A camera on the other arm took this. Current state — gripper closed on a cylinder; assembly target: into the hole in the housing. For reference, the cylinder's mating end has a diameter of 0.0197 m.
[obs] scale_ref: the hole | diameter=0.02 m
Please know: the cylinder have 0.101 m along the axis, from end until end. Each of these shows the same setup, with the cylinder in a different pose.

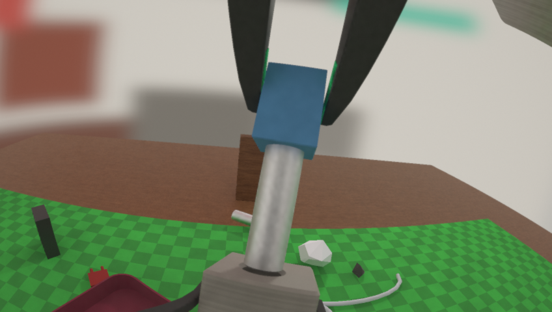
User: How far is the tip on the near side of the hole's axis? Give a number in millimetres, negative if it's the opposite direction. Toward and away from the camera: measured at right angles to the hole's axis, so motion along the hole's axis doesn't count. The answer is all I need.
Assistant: 0.0
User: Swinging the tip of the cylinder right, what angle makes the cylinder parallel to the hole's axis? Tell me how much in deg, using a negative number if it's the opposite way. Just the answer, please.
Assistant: 0
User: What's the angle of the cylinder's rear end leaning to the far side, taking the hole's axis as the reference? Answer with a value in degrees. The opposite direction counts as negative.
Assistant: 0
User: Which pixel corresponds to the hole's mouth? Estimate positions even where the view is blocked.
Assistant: x=262, y=268

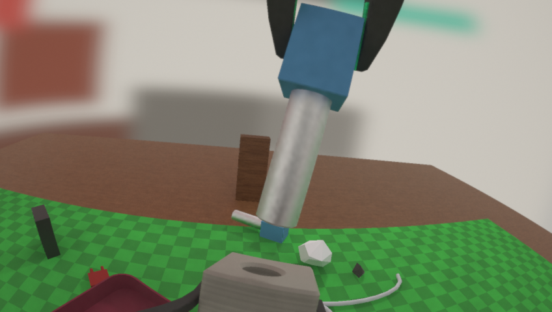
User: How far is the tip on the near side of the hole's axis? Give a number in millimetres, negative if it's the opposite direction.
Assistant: 6.3
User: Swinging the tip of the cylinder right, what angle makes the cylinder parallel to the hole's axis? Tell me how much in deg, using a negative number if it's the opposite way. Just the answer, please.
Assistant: 6
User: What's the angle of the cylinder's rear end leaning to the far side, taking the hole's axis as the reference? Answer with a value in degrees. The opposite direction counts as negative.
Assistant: -10
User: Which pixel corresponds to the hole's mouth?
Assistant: x=262, y=268

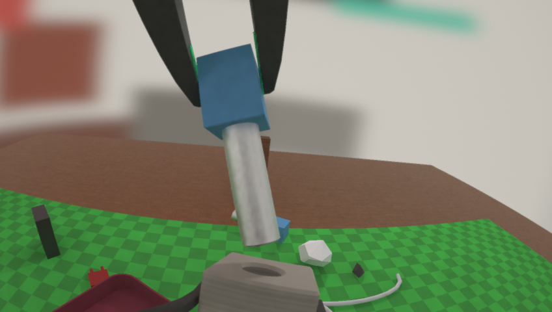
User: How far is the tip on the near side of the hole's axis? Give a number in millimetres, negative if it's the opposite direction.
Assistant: -4.7
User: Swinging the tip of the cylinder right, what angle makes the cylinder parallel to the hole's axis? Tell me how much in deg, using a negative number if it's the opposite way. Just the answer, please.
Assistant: -21
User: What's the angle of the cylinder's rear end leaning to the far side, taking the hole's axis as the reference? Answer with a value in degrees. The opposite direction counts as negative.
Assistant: -2
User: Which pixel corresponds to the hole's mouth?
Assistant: x=262, y=268

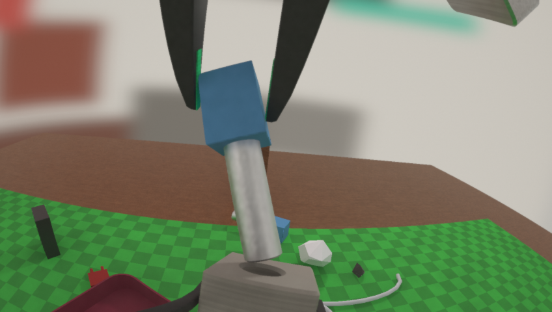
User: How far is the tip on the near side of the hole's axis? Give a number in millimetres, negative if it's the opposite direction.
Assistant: -5.2
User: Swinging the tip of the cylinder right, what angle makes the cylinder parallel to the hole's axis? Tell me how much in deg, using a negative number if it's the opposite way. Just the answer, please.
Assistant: -22
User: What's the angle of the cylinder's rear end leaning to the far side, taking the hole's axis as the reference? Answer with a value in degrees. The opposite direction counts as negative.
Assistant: 0
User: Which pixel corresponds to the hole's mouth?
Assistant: x=262, y=268

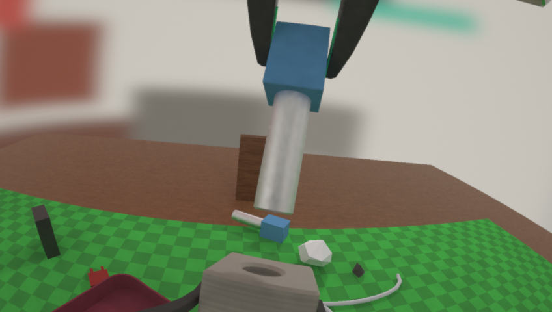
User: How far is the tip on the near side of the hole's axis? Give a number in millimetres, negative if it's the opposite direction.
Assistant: 0.0
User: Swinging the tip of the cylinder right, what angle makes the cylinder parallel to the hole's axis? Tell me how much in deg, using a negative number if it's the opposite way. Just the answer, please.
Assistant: 0
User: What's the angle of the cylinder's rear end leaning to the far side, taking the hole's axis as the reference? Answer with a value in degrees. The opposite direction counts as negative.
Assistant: 0
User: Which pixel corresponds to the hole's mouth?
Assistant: x=262, y=268

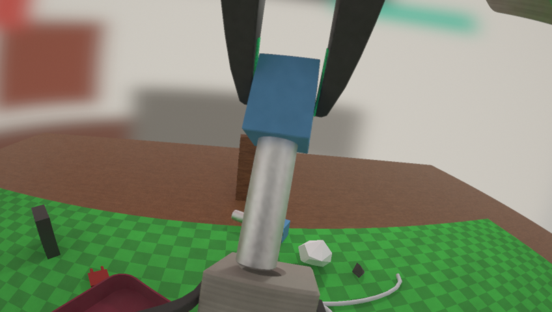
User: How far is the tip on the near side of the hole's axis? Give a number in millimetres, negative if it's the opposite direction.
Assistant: 5.0
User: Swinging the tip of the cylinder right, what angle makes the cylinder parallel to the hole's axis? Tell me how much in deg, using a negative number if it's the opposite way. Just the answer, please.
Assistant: 0
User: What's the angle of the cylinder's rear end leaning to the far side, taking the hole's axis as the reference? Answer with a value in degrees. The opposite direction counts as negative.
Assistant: 0
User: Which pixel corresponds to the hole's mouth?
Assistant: x=262, y=268

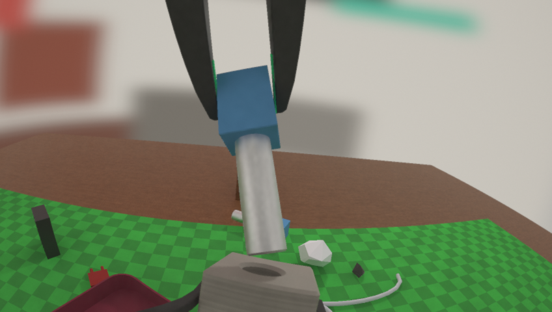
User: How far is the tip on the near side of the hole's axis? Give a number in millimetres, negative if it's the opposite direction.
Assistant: 1.7
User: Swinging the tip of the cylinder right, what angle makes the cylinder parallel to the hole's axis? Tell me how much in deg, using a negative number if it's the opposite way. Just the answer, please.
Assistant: -18
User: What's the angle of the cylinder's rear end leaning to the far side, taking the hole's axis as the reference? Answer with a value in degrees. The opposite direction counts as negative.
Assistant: 12
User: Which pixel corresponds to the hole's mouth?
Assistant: x=262, y=268

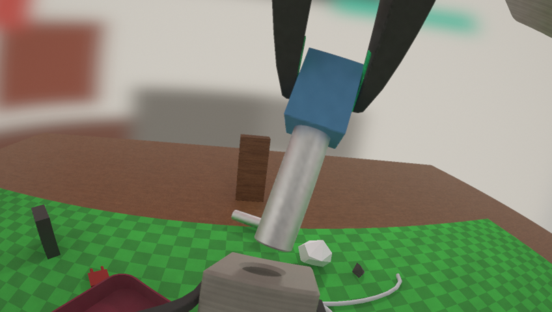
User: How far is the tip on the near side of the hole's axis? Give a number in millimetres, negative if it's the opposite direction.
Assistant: -0.9
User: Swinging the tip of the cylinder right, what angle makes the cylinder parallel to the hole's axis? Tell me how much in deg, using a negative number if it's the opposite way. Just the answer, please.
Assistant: 10
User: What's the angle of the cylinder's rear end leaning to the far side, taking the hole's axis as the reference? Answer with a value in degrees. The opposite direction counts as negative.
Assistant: -1
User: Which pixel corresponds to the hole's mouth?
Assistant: x=262, y=268
